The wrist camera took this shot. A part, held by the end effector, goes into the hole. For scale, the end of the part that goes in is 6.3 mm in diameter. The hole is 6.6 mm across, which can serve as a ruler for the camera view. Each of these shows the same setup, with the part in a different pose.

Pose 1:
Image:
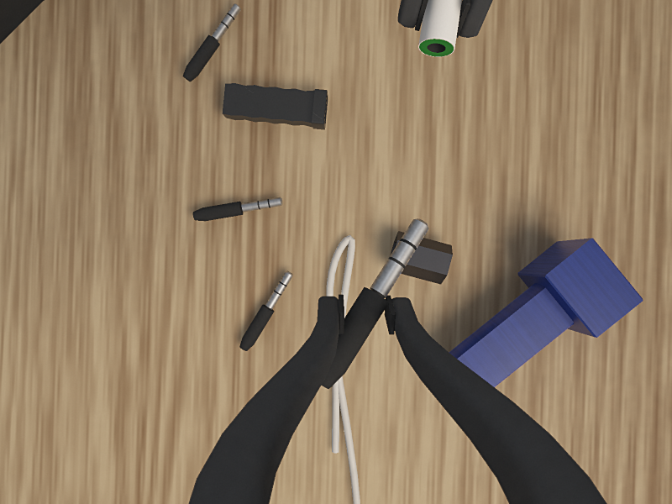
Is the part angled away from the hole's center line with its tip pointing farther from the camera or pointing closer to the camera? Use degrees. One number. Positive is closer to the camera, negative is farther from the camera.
-9
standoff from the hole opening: 62 mm

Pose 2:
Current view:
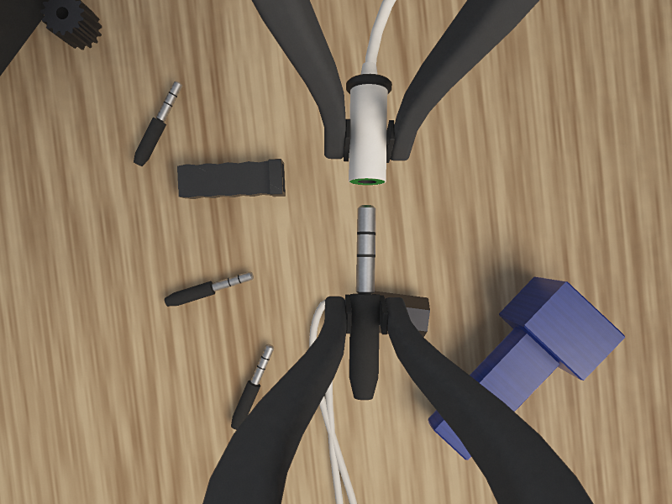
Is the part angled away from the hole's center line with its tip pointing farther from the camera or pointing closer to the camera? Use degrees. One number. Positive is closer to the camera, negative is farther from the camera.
0
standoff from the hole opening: 8 mm

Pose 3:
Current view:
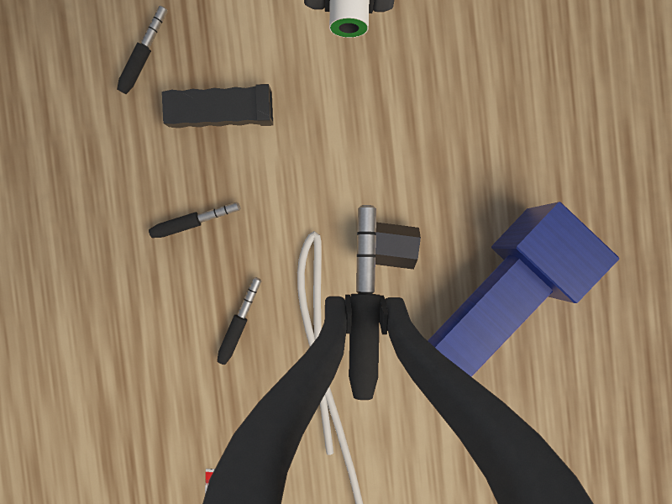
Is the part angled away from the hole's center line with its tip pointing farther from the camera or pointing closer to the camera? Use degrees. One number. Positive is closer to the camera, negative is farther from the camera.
0
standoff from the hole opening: 56 mm

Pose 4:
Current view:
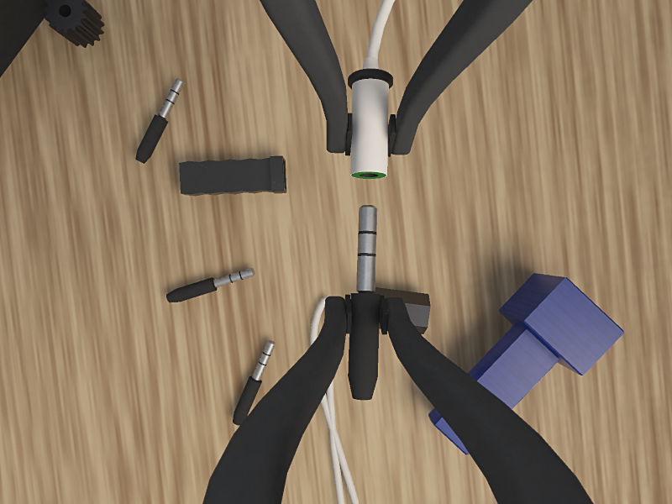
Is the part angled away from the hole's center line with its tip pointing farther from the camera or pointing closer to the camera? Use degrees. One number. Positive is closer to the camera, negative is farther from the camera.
-3
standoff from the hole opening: 11 mm

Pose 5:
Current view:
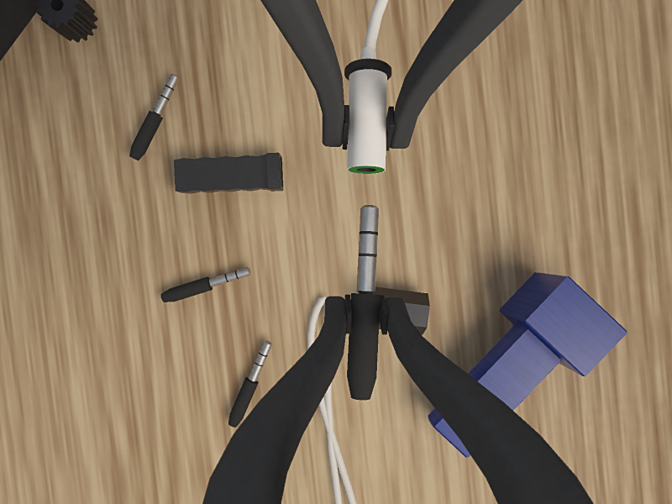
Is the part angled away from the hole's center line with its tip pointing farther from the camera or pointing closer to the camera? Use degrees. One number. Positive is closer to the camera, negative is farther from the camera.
-2
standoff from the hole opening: 11 mm

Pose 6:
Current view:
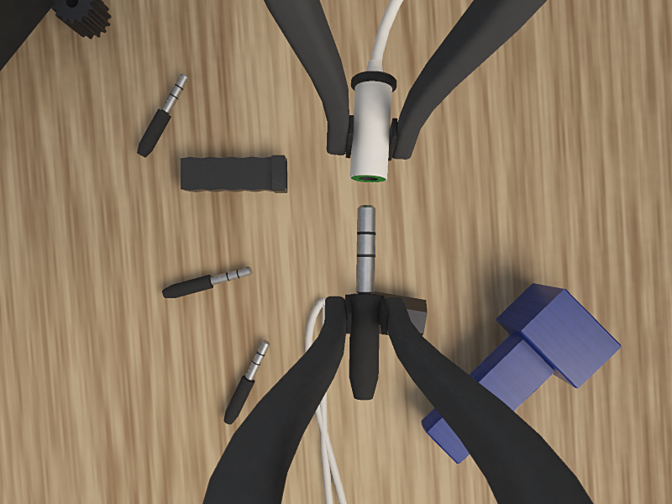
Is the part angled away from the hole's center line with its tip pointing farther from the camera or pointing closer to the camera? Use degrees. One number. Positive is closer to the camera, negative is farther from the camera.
0
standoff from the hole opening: 9 mm

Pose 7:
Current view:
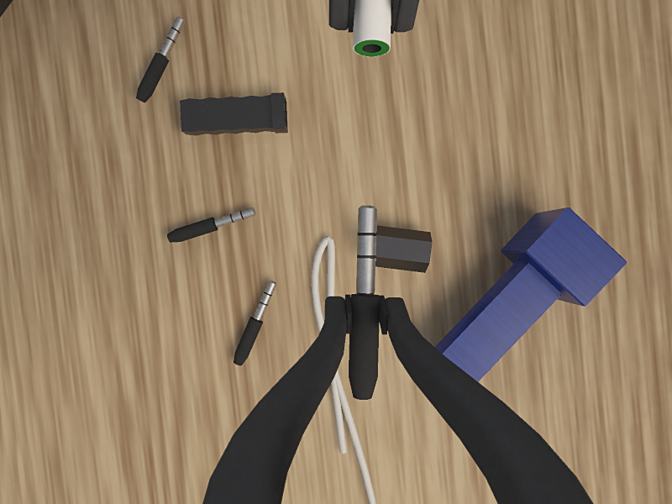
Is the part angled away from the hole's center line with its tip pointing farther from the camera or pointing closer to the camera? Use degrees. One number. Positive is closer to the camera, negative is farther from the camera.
+3
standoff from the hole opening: 54 mm
